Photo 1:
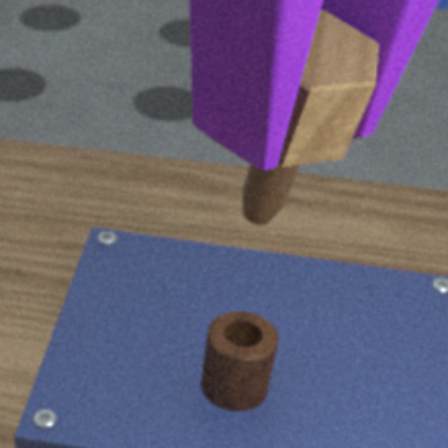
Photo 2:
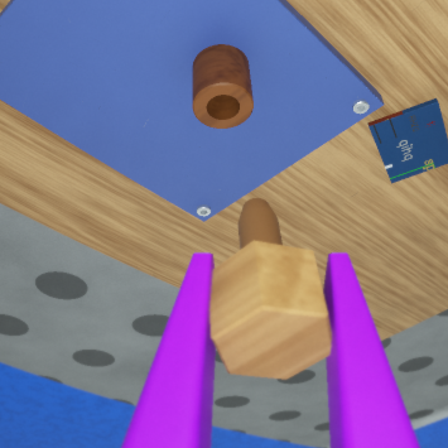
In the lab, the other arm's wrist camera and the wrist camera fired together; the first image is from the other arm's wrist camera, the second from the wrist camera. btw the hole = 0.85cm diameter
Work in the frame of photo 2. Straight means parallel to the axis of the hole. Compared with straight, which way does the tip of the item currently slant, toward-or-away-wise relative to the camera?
Away from the camera

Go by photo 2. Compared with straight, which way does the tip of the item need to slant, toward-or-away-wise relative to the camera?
Toward the camera

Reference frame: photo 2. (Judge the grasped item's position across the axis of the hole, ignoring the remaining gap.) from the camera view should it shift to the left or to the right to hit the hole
to the left

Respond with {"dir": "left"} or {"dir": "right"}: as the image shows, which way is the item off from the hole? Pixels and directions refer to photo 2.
{"dir": "right"}

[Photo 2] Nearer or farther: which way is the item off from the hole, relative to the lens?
Nearer
